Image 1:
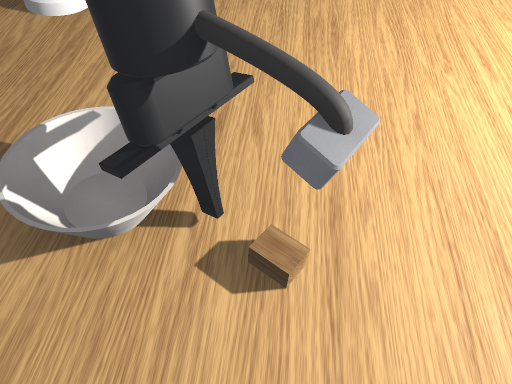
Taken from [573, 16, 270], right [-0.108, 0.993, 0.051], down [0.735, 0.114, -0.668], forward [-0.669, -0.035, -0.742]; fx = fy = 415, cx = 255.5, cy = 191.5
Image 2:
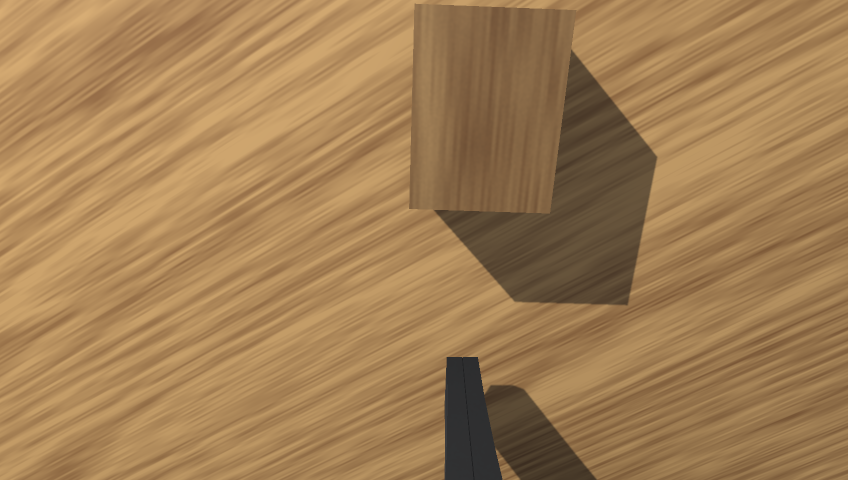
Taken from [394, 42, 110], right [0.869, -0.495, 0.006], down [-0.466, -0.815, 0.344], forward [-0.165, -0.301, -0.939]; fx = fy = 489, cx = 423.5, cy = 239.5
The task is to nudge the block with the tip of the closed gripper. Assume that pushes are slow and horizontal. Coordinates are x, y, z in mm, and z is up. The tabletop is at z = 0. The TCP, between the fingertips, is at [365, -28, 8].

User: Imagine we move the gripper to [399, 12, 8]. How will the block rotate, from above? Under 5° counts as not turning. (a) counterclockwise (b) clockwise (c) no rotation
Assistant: a

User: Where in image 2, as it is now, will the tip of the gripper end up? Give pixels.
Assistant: [511, 174]

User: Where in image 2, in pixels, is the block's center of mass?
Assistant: [480, 110]

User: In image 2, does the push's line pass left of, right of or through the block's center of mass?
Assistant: Right of it

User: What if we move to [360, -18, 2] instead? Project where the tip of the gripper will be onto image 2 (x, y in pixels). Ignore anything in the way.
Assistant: [422, 346]

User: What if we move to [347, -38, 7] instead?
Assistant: [416, 435]
